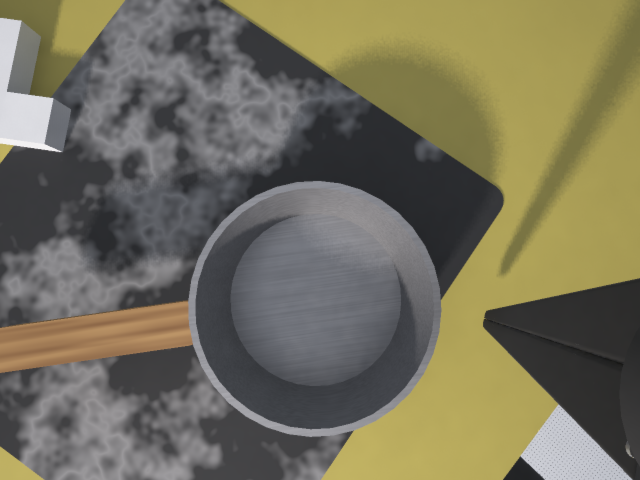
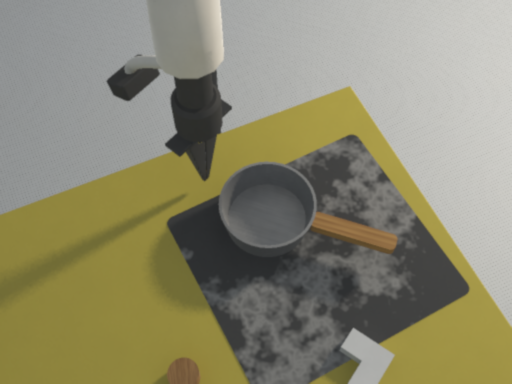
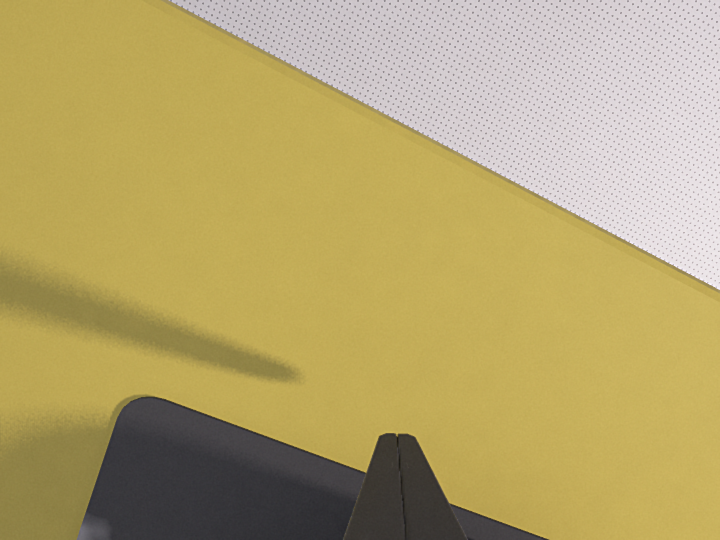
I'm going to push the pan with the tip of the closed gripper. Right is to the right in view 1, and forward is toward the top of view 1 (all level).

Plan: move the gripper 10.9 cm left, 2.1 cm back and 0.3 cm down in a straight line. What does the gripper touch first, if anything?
The pan
